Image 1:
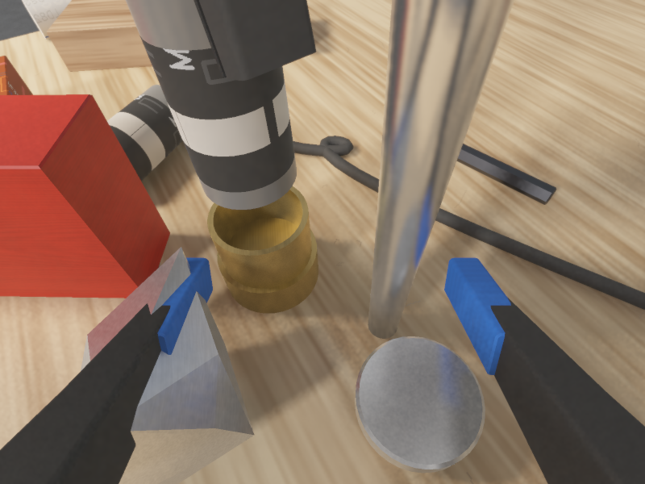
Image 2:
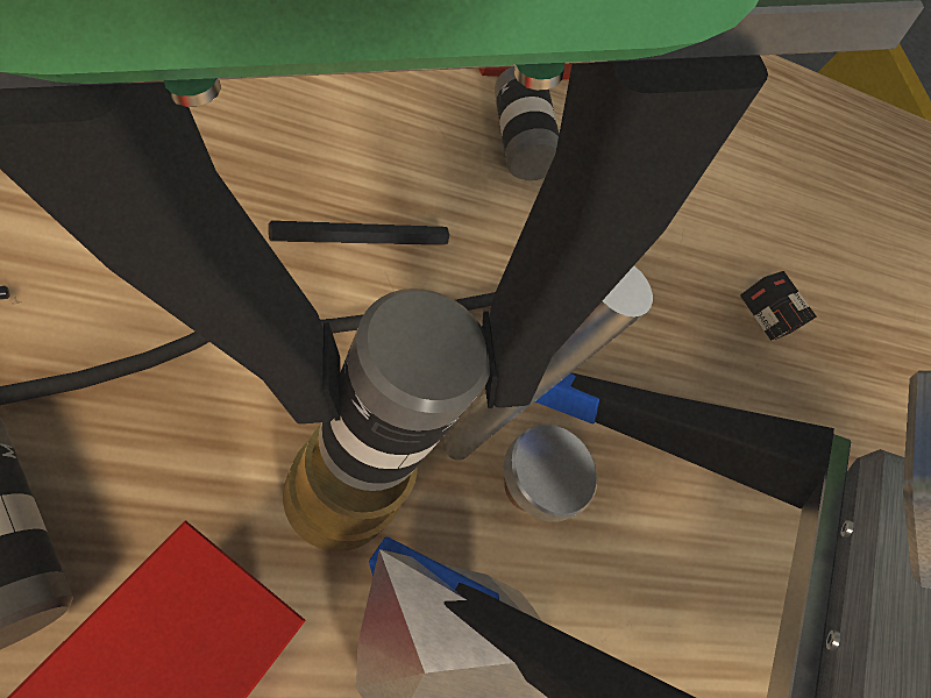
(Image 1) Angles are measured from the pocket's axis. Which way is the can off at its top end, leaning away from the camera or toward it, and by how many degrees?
Away from the camera, 2°
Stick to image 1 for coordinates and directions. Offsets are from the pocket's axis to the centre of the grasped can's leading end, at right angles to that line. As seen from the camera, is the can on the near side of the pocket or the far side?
far
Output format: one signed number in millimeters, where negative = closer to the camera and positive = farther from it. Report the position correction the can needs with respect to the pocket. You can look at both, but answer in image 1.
-1.6
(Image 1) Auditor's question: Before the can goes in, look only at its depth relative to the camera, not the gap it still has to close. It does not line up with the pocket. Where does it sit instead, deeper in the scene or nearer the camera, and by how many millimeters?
Deeper in the scene, 1.6 mm
